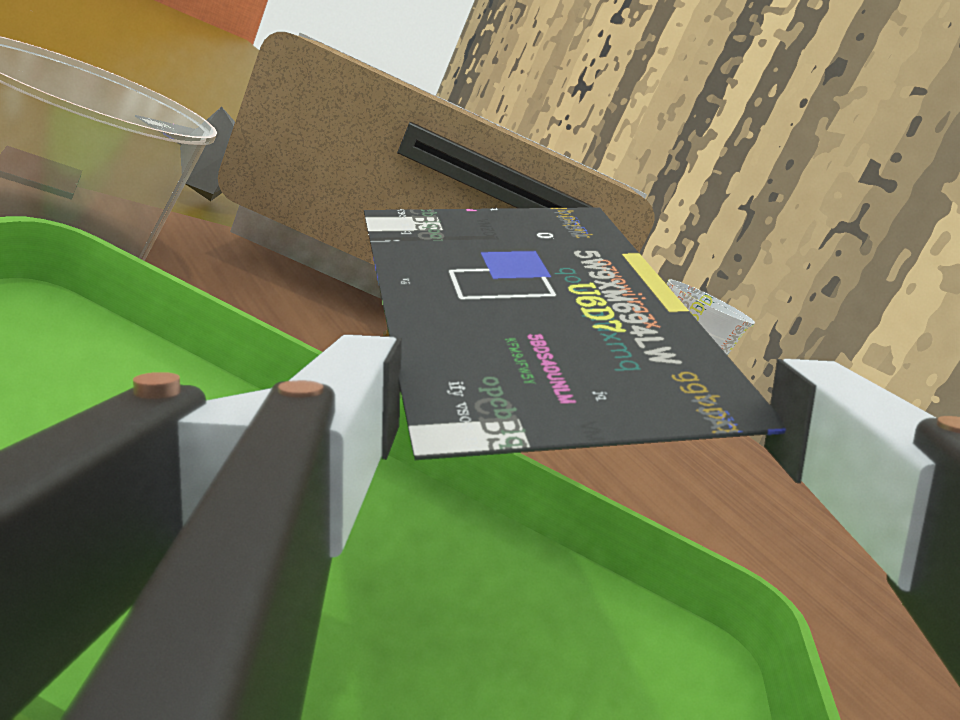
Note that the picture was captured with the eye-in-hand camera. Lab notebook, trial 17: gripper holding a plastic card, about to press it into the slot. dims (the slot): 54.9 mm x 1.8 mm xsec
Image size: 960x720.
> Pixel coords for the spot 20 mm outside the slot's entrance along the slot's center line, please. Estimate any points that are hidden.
(493, 186)

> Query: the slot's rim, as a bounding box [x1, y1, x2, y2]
[415, 141, 575, 219]

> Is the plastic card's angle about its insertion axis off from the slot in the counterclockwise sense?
Yes.

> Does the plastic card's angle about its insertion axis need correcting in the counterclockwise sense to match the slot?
No.

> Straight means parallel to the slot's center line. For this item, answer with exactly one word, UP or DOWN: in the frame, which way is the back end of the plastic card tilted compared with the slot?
DOWN

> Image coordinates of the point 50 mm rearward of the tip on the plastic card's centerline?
(543, 317)

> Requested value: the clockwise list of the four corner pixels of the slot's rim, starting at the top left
(417, 141), (575, 214), (572, 219), (415, 147)

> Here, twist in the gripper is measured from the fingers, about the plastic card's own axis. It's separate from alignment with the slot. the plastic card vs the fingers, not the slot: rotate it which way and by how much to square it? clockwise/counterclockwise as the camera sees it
counterclockwise, 2°

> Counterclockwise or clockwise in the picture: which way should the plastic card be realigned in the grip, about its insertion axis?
counterclockwise

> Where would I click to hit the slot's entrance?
(495, 180)

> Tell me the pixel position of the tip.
(485, 210)

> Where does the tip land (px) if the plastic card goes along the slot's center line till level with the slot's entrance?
(495, 181)

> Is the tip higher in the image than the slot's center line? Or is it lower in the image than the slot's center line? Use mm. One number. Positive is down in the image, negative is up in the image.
+0.2

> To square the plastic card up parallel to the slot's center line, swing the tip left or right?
Right

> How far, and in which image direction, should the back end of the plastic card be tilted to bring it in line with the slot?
14° to the left

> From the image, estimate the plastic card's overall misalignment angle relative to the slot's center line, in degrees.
21°
